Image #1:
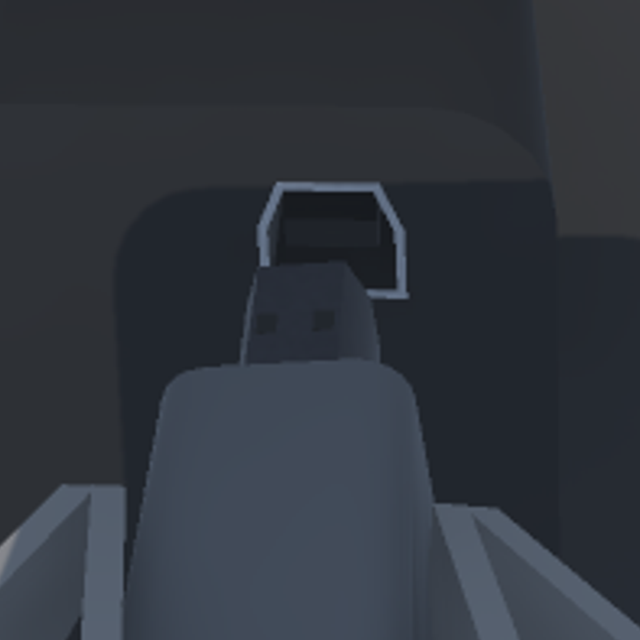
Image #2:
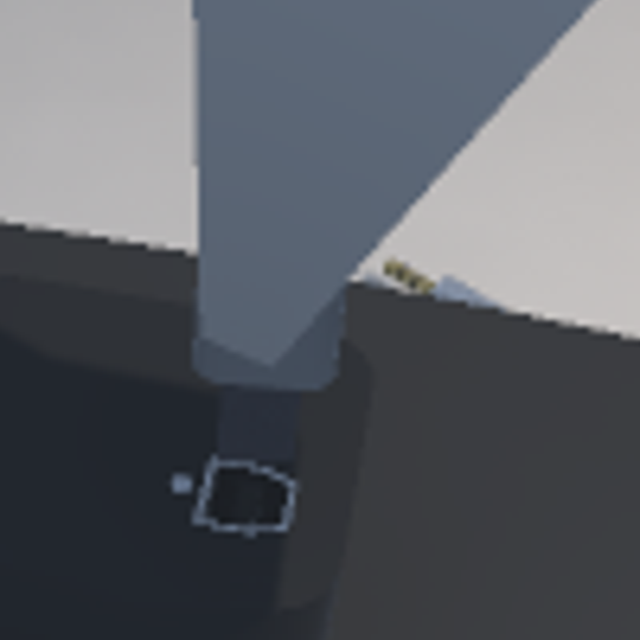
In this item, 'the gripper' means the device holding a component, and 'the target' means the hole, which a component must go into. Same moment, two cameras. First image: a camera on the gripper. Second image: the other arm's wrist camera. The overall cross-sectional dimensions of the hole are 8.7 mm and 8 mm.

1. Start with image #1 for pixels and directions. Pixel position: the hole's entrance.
(331, 240)
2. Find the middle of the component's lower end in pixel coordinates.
(310, 307)
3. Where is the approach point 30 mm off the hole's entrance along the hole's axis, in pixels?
(302, 589)
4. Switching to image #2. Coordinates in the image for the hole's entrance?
(247, 498)
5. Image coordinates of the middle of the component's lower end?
(256, 438)
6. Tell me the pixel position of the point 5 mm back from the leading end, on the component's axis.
(260, 399)
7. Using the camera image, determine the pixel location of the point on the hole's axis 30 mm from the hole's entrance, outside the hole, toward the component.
(280, 251)
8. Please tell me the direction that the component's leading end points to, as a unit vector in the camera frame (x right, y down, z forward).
[-0.05, 0.66, 0.75]
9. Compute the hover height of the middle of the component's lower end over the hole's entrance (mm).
7 mm
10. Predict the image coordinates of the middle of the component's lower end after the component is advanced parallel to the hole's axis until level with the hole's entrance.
(248, 491)
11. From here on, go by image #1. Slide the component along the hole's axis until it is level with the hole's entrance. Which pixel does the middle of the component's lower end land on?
(316, 240)
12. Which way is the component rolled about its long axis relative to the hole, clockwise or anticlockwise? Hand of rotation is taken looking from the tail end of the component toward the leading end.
Anticlockwise
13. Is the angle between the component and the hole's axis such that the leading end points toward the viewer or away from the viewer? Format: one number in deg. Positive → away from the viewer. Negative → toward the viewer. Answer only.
-1
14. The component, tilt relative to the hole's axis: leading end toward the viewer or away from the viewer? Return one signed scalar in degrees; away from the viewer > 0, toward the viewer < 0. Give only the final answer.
-1
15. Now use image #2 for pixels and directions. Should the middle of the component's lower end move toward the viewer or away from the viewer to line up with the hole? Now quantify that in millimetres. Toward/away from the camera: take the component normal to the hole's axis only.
Toward, 1 mm
